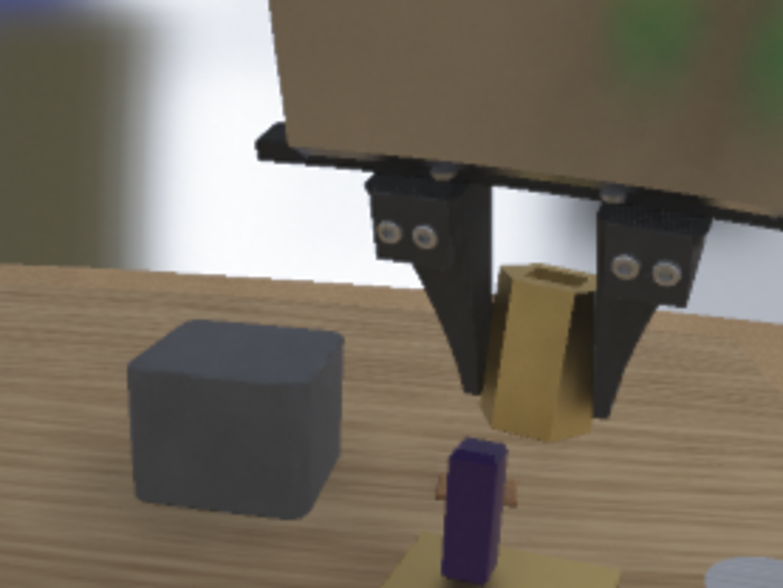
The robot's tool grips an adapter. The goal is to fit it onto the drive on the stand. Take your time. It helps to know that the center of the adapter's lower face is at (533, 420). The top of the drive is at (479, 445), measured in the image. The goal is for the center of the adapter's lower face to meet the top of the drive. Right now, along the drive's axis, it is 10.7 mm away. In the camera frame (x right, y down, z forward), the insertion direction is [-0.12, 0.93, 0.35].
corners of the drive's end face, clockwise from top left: (465, 435), (504, 442), (494, 456), (453, 449)
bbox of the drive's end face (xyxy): [453, 435, 504, 456]
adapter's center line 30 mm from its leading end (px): (553, 300)
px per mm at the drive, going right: 4.0
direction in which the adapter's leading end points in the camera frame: [-0.17, 0.92, 0.36]
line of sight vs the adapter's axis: 69 degrees
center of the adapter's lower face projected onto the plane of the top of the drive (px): (529, 460)
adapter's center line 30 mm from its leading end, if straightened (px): (547, 299)

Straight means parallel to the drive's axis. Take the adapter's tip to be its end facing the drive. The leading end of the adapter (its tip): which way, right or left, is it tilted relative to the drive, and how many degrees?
Left, 3°

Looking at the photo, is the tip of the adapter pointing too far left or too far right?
It's pointing too far left.

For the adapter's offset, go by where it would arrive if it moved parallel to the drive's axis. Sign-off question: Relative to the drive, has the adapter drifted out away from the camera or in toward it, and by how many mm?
In toward the camera, 6.5 mm

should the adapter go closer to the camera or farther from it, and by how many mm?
farther from the camera, 6.5 mm

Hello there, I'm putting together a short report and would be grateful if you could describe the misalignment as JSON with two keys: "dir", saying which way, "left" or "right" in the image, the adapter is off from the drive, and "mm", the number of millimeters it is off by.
{"dir": "right", "mm": 12.7}

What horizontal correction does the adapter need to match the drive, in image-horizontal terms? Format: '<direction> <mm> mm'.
left 12.7 mm
